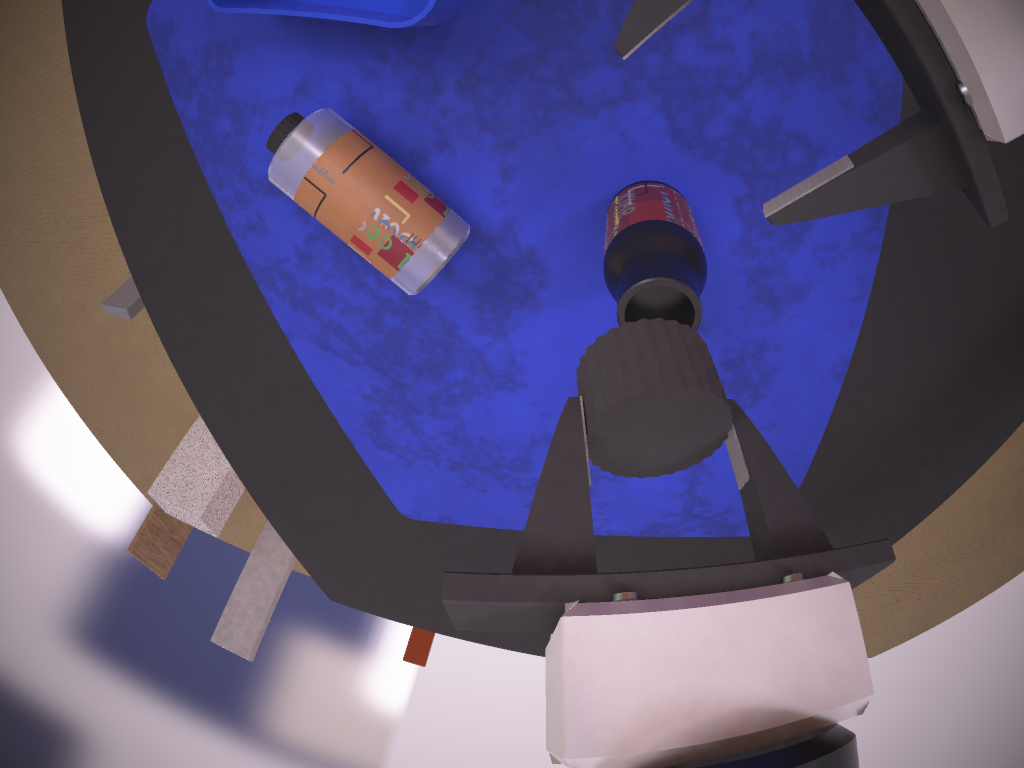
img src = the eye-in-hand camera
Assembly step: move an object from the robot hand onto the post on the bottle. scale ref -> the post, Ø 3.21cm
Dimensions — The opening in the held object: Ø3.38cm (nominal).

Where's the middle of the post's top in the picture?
[659, 316]

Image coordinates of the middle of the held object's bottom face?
[643, 370]

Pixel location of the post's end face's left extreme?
[618, 318]

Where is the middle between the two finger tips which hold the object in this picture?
[652, 403]

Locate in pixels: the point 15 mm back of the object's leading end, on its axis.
[653, 412]

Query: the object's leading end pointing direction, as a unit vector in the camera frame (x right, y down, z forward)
[0.01, -0.74, 0.67]

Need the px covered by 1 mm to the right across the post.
2.7

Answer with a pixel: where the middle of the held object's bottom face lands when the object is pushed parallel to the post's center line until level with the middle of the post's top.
[641, 288]

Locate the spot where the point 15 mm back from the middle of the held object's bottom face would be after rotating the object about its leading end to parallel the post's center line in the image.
[644, 409]

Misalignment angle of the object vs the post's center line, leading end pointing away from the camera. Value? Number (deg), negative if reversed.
-5

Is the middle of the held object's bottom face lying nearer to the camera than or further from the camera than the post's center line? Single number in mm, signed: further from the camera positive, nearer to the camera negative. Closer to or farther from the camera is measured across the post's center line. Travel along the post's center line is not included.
-12.2

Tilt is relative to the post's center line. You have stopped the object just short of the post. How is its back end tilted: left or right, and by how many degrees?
Right, 10°

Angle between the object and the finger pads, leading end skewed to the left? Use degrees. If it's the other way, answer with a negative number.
0

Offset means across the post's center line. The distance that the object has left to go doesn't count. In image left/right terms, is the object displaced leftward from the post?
Yes

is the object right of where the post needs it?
no
